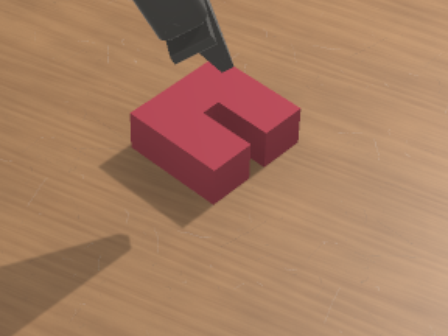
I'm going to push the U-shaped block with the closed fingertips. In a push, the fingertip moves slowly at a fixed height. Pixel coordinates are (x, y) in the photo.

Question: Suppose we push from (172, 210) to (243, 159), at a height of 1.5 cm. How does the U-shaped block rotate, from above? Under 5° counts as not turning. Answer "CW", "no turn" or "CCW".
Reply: CCW
